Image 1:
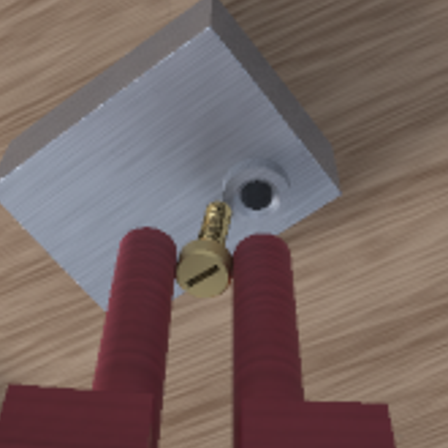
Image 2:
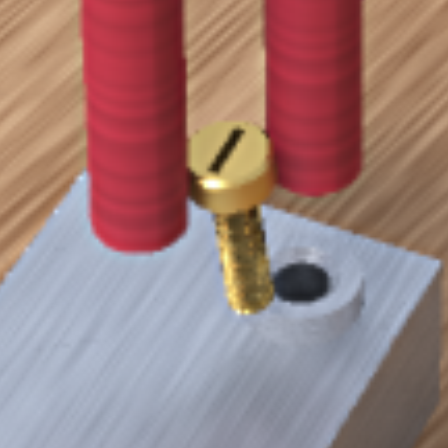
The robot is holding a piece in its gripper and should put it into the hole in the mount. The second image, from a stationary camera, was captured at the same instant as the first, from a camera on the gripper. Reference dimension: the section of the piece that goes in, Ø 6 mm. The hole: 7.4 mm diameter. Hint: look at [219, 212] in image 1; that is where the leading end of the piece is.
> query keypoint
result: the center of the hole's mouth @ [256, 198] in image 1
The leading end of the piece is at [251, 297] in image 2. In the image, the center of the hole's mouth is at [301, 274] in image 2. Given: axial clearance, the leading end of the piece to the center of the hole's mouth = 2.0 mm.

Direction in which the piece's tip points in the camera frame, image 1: [0.12, -0.45, 0.89]
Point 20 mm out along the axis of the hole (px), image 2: [300, 156]
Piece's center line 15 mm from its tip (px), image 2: [237, 213]
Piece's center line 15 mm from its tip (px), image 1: [209, 247]
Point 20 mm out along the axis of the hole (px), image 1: [258, 247]
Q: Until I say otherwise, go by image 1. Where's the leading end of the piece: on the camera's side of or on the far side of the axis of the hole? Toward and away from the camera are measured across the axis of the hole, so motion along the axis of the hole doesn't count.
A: Far side
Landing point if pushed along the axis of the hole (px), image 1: [219, 207]
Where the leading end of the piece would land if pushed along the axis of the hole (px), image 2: [251, 309]
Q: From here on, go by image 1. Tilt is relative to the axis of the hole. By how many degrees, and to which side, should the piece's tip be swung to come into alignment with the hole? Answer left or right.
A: 6 degrees, left
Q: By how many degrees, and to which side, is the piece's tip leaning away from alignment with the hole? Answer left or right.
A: 6 degrees, right
